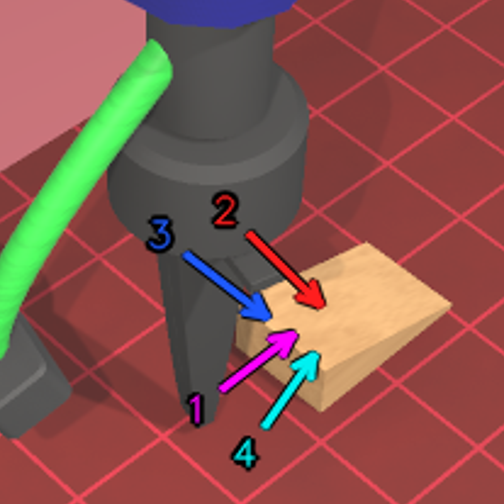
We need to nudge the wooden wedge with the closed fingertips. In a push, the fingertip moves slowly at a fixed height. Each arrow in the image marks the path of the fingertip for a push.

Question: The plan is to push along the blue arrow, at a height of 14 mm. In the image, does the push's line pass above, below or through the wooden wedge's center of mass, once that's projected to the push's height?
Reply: Below it

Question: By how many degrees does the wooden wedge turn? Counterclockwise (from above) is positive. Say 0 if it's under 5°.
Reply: 11
